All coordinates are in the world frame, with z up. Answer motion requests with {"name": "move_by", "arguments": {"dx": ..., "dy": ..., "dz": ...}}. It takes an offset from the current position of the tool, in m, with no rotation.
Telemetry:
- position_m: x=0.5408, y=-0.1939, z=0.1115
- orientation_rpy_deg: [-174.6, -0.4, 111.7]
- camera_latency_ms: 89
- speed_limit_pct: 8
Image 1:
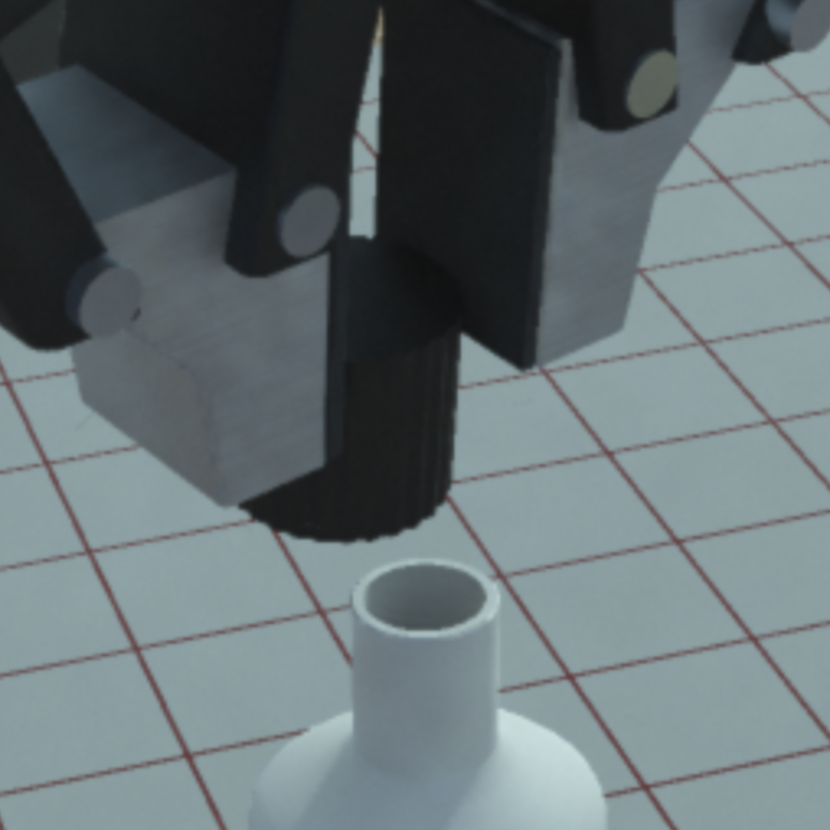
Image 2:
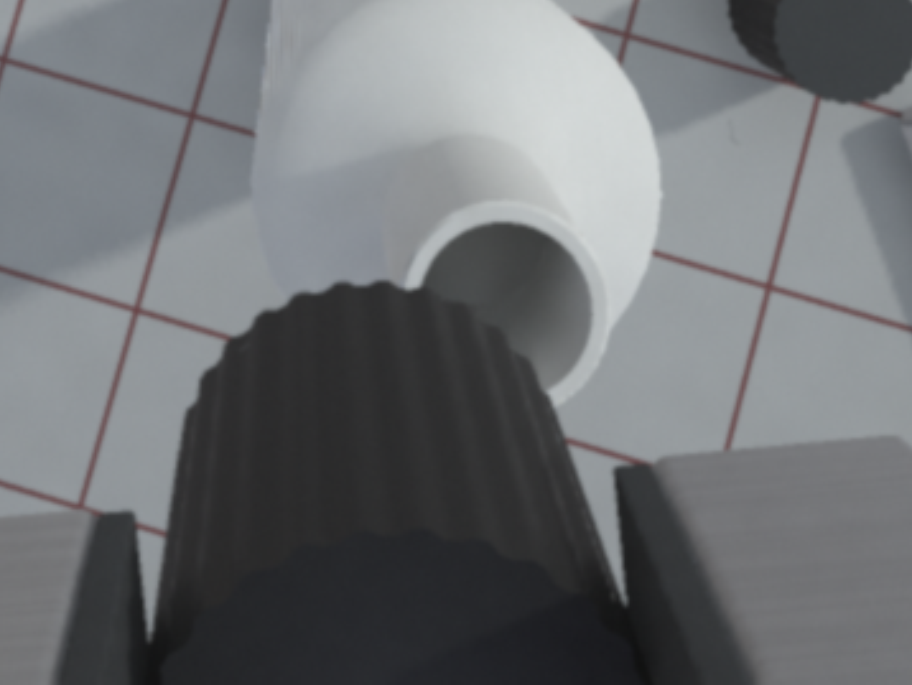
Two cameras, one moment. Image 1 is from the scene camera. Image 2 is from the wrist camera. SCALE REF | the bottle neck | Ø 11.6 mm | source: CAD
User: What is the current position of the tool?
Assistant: x=0.5408, y=-0.1939, z=0.1115
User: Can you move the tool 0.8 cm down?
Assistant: {"name": "move_by", "arguments": {"dx": 0.0000, "dy": 0.0000, "dz": -0.0080}}
